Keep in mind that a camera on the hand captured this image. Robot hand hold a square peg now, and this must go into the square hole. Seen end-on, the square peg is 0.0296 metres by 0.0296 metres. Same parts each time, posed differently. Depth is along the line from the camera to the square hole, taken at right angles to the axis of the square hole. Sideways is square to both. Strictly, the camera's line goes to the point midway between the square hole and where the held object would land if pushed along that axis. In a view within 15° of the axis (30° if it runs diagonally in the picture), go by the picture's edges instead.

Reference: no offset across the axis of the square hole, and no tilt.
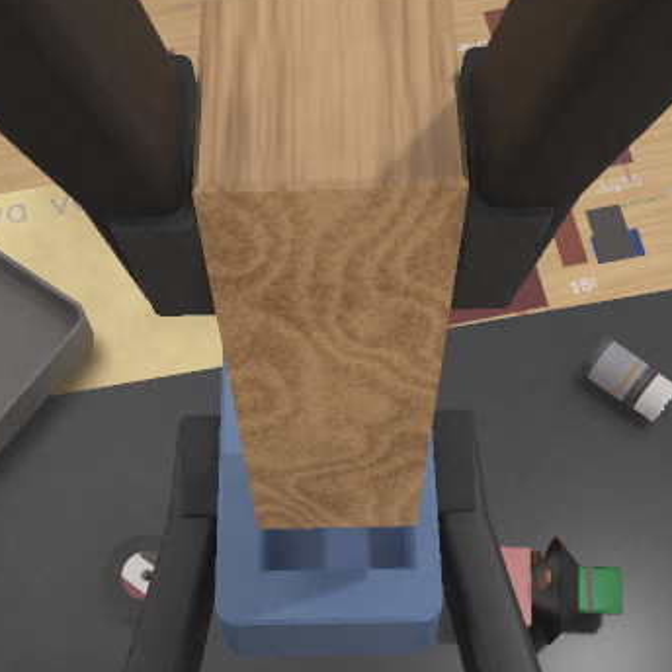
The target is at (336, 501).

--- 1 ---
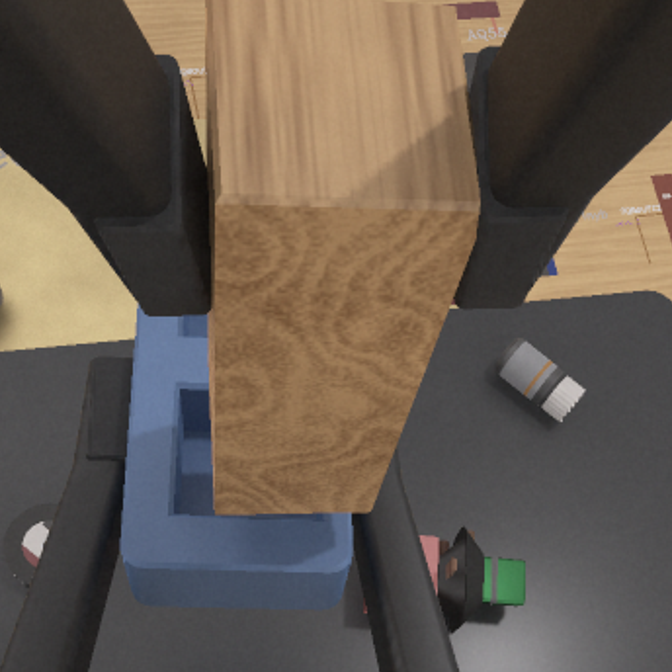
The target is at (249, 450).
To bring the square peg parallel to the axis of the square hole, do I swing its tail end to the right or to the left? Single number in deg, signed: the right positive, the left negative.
-2

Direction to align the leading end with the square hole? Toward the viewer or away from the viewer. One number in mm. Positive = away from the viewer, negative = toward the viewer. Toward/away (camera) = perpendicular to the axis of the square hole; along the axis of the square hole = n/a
5.6

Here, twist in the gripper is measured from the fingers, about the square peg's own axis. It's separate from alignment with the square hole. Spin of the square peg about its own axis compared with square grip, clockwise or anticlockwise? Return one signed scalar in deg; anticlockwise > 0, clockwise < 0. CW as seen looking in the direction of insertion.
3

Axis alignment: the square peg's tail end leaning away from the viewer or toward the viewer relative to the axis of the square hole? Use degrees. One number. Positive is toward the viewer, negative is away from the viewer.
4
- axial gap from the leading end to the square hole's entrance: 11.6 mm

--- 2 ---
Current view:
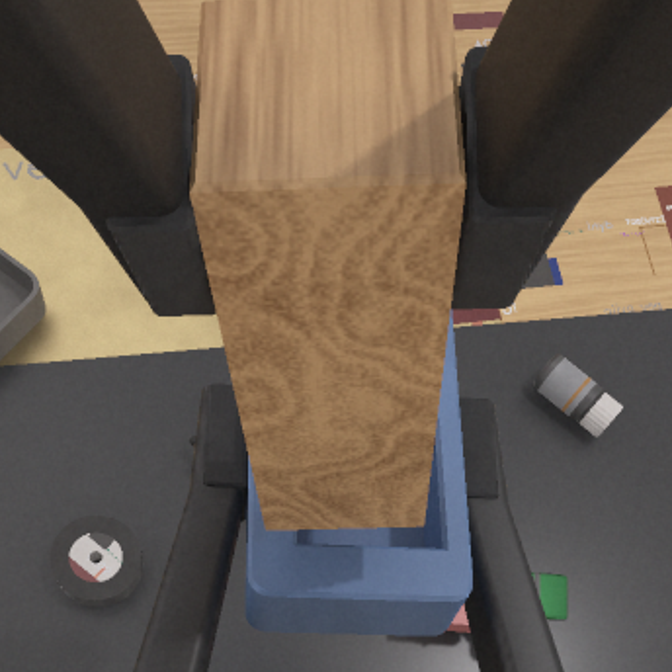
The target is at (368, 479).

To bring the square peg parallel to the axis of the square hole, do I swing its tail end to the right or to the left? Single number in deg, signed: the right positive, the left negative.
8

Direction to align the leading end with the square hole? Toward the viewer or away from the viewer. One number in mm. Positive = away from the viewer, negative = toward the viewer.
6.5

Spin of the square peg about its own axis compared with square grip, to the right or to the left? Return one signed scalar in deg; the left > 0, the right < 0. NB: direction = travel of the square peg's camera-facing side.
0

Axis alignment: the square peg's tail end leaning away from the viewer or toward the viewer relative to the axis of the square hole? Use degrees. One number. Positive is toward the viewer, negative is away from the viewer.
2
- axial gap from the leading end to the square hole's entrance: 14.0 mm

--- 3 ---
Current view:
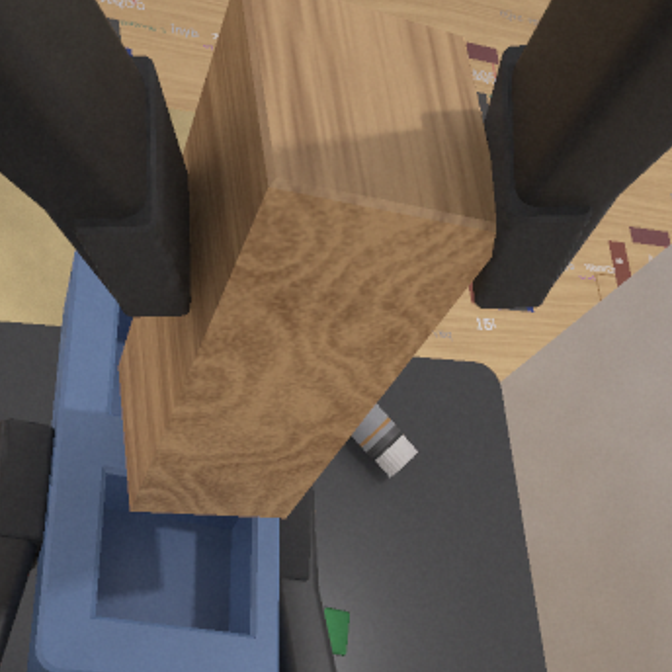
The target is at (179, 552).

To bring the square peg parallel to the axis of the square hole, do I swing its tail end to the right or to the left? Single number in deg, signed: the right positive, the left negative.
0

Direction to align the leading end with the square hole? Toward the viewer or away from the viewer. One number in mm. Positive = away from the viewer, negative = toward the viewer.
-15.0

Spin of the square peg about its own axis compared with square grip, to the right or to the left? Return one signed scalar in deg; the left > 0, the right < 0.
-7

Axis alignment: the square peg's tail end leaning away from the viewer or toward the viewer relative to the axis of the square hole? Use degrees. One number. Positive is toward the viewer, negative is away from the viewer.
0
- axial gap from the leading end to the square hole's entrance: 14.1 mm

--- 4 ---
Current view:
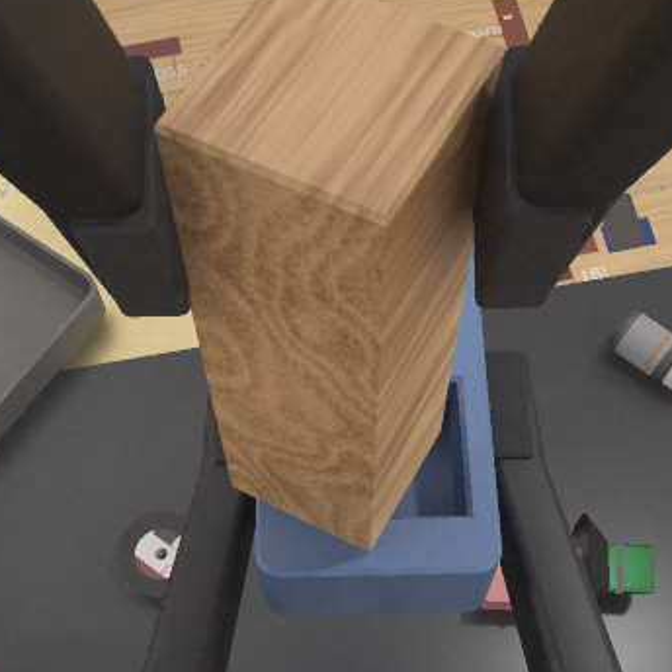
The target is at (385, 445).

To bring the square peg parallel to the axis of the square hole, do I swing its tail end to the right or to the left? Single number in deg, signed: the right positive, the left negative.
0

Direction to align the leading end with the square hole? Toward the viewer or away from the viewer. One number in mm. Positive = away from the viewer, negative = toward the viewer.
3.7

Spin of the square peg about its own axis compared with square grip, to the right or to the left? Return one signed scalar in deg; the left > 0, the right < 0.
29

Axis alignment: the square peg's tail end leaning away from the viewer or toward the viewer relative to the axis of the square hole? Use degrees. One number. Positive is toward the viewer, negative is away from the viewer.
0
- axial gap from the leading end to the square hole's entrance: 0.1 mm

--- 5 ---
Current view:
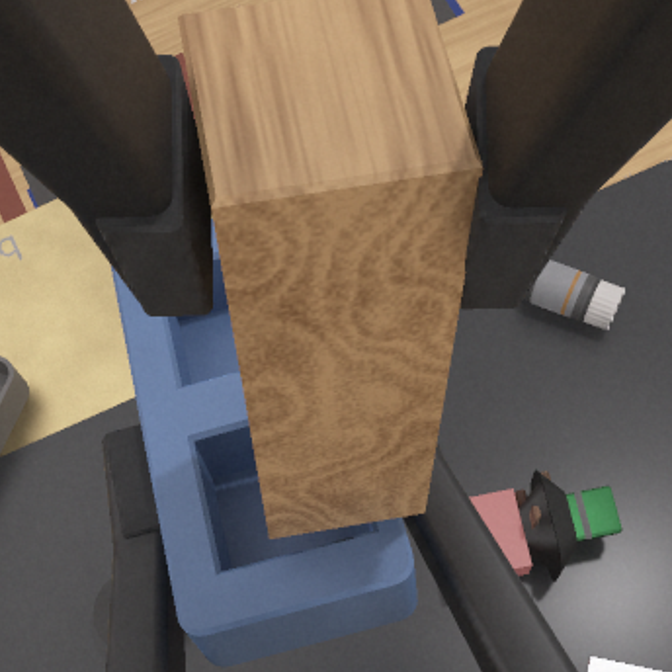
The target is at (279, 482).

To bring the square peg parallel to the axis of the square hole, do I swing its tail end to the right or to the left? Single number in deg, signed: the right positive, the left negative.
-6

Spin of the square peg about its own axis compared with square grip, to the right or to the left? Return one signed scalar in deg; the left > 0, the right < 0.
-9
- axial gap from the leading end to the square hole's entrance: 2.6 mm

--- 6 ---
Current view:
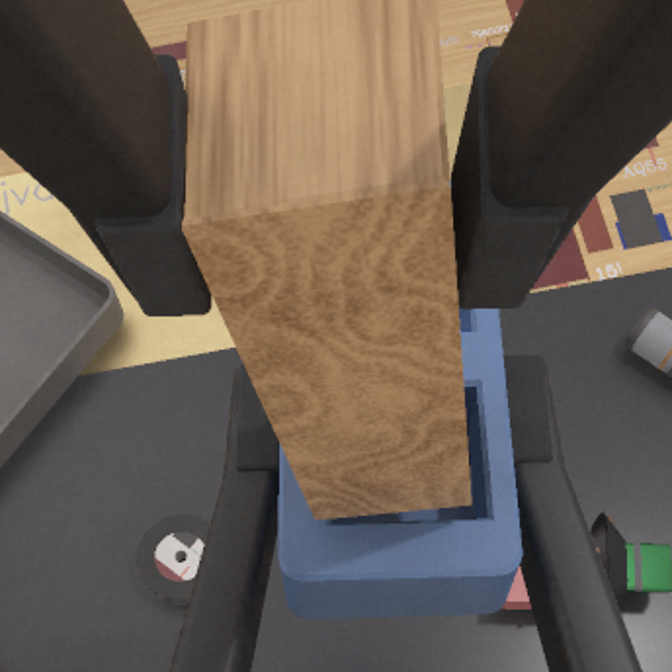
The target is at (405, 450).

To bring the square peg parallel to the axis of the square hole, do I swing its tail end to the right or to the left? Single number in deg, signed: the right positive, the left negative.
8

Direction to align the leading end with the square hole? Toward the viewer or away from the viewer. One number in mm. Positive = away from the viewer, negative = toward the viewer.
1.0

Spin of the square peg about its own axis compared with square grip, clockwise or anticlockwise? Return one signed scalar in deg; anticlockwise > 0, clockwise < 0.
0

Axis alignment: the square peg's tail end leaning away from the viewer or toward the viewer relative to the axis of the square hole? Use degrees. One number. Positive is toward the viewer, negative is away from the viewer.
4
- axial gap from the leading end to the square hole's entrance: 3.3 mm

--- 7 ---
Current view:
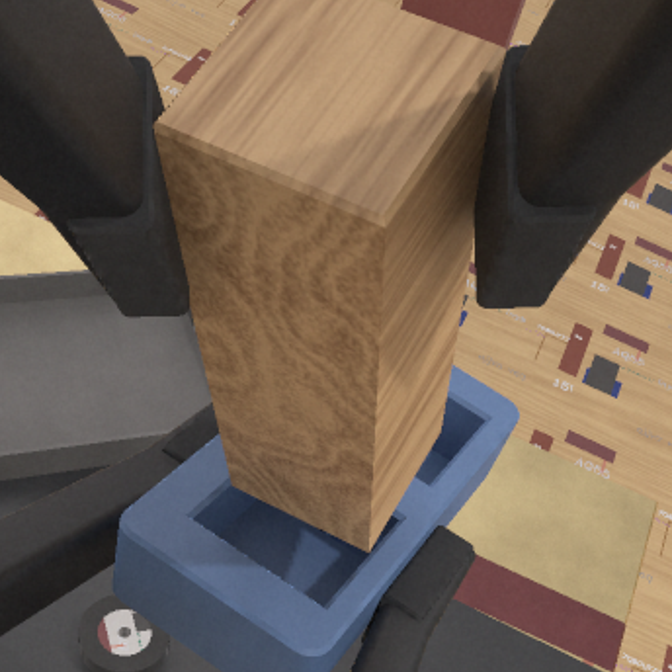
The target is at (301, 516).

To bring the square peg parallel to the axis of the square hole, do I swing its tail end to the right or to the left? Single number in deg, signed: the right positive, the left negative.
11

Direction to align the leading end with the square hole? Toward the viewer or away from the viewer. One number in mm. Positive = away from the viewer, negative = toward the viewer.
-8.1

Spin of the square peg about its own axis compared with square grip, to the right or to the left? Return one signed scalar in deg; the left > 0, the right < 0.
30

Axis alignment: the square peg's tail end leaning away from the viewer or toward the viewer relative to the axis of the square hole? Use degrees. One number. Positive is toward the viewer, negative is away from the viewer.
19
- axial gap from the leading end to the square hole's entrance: 9.4 mm
